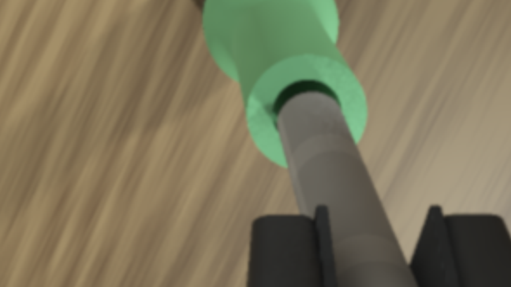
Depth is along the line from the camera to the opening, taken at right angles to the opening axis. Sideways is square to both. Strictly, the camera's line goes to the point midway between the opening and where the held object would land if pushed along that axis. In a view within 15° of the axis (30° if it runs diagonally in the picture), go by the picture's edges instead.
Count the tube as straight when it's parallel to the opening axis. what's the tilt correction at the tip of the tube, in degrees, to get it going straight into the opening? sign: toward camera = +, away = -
-6°
